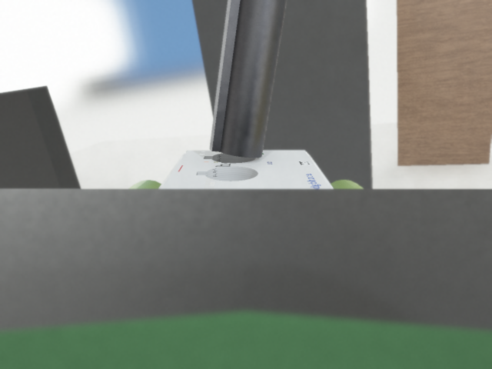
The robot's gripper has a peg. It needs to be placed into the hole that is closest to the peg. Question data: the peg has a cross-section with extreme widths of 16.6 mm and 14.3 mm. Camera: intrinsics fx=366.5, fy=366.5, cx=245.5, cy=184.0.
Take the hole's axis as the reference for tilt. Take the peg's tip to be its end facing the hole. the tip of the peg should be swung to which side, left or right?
right
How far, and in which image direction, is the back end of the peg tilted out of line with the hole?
9° to the right
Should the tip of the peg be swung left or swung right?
It should be swung right.
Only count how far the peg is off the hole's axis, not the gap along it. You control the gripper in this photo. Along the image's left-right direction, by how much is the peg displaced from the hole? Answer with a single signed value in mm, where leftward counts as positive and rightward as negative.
-1.9 mm
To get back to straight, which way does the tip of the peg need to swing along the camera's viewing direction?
Away from the camera
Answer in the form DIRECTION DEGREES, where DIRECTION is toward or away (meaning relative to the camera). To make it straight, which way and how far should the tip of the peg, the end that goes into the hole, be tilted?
away 4
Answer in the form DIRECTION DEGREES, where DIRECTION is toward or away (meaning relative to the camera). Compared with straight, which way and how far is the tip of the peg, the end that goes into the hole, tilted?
toward 4
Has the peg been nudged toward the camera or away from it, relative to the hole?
Toward it
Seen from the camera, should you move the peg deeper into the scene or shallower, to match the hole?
Deeper
